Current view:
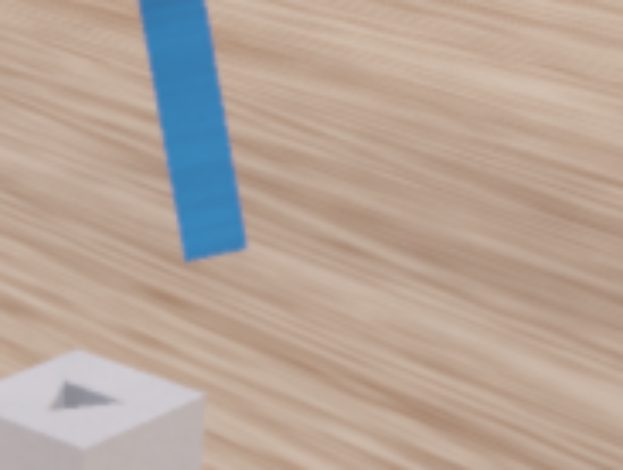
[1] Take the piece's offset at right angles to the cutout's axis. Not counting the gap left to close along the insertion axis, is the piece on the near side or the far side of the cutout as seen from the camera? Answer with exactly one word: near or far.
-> far
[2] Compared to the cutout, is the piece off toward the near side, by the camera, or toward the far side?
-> Toward the far side, 18.0 mm.
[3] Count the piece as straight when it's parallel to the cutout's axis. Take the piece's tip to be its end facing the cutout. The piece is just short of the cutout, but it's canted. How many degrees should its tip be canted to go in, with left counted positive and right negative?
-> +13°
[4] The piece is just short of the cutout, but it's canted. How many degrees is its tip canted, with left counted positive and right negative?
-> -13°
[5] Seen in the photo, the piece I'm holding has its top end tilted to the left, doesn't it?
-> Yes
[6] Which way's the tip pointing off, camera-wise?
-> Toward the camera.
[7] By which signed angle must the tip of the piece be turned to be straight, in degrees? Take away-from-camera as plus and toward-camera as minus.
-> +12°
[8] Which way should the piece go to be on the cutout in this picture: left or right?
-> left
